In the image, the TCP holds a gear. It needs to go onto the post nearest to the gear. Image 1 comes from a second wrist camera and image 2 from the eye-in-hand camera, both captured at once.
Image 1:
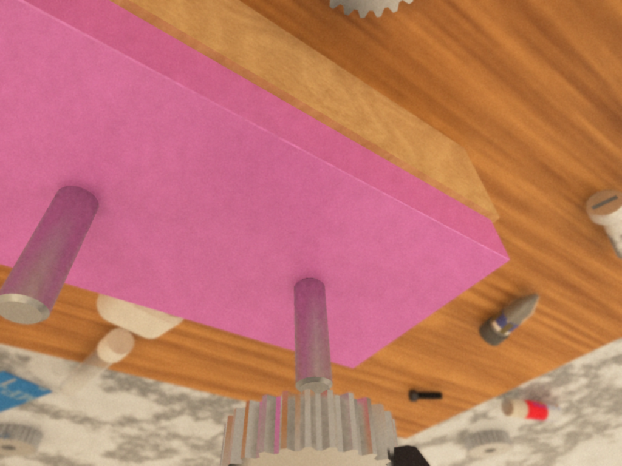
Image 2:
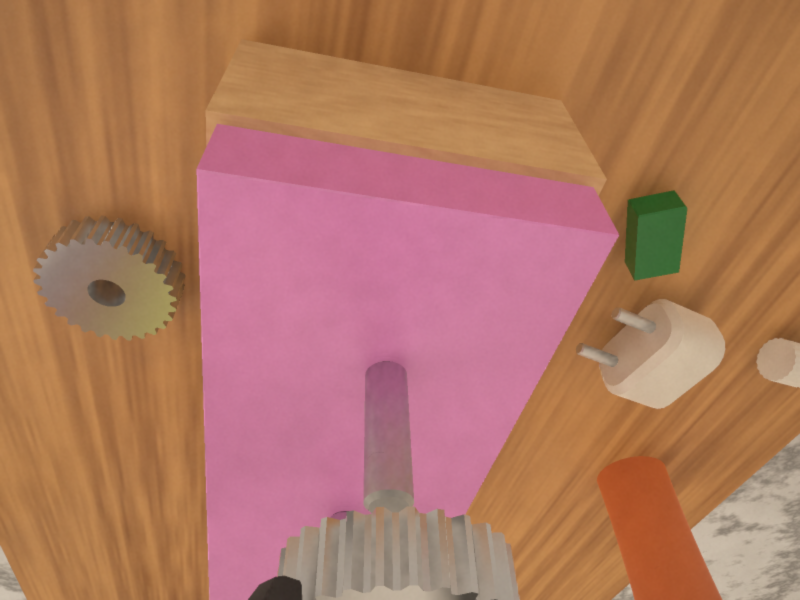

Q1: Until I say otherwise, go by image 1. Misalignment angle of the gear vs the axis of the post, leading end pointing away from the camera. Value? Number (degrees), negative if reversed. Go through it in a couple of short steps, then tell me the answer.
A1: If it were straight, the gear would be seen about 70° from end-on
It's seen about 68° from end-on
Its back end leans 70 - 68 = 2° toward the camera, so its leading end points away from the camera
So: +2
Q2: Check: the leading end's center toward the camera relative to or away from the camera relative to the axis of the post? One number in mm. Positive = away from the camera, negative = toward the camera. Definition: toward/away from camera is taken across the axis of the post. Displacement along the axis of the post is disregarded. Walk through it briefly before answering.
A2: Image 1: leading end at (310, 428), post at (314, 389)
Image 2: leading end at (396, 561), post at (388, 507)
Let g be the gap along the axis, d the offset away from image 1's camera, and s the offset to the right in image 1
s ≈ -1.5 mm
In image 1 it looks 9.2 mm out along the axis: 0.91 g + 0.42 d = 9.2
In image 2 it looks 1.1 mm across the axis (right is positive): 0.92 d - 0.4 s = 1.1
Solving: g = 9.9 mm, d = 0.5 mm
So: +0.5
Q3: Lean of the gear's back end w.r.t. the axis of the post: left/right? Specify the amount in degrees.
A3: Left, 1 degree
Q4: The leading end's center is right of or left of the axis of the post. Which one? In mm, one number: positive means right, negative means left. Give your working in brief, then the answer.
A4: Leading end at (310, 428), post at (314, 389)
Gap along the axis ≈ 9.9 mm
Pushed straight on, it lands at (308, 390)
Its miss has a component of 5.7 px left
Scale that way ≈ 3.78 px/mm
Offset = 5.7 / 3.78 = 1.5 mm
So: -1.5
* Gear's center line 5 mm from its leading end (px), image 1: (310, 449)
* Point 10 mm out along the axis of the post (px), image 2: (390, 559)
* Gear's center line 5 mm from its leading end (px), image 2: (396, 590)
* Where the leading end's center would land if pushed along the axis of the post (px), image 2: (394, 510)
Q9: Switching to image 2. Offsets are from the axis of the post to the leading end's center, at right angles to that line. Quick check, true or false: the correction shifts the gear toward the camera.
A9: True
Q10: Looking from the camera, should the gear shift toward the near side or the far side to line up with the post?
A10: Near side
